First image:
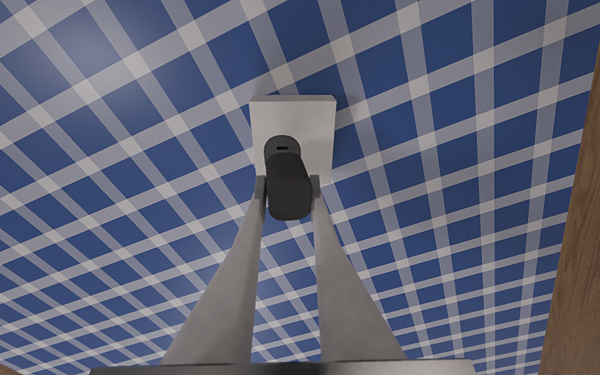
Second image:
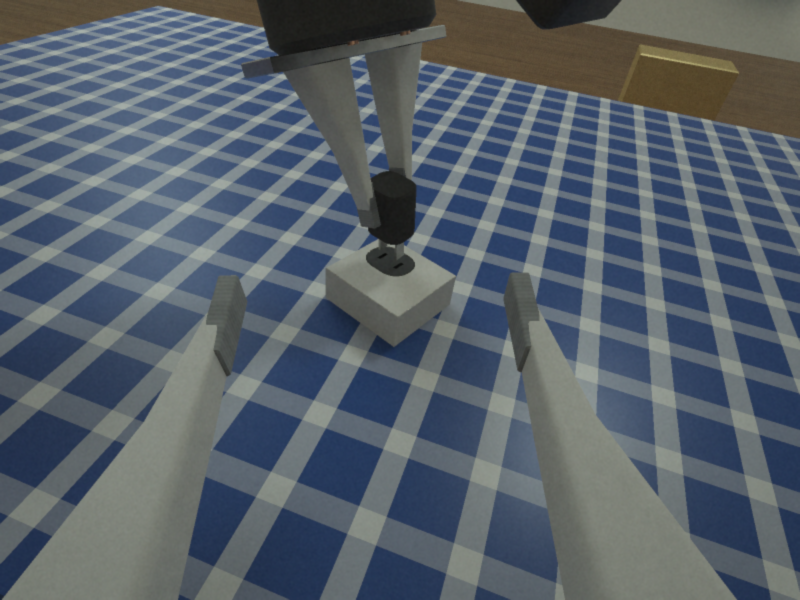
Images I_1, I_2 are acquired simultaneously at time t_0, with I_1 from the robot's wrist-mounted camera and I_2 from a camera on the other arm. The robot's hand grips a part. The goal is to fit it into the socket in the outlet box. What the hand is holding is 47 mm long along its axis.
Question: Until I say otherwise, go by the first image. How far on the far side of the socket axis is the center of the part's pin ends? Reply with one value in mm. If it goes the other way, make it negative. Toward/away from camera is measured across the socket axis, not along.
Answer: 0.1

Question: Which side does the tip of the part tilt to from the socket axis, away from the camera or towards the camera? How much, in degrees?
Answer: 1° away

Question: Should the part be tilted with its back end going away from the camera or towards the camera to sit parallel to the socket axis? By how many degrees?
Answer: 1° away

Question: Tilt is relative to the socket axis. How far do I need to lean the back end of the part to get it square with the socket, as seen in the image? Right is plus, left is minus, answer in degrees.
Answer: -7°
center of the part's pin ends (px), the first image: (282, 161)
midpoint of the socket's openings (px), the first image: (282, 157)
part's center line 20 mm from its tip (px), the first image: (285, 174)
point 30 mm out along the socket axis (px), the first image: (280, 178)
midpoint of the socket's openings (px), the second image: (390, 260)
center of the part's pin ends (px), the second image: (391, 252)
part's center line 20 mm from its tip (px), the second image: (391, 225)
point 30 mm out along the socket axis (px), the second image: (395, 217)
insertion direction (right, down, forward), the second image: [-0.10, 0.75, 0.66]
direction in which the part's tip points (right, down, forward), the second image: [-0.02, 0.68, 0.73]
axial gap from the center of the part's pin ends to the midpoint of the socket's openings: 5.9 mm
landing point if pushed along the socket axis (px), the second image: (390, 260)
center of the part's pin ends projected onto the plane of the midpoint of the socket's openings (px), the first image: (282, 157)
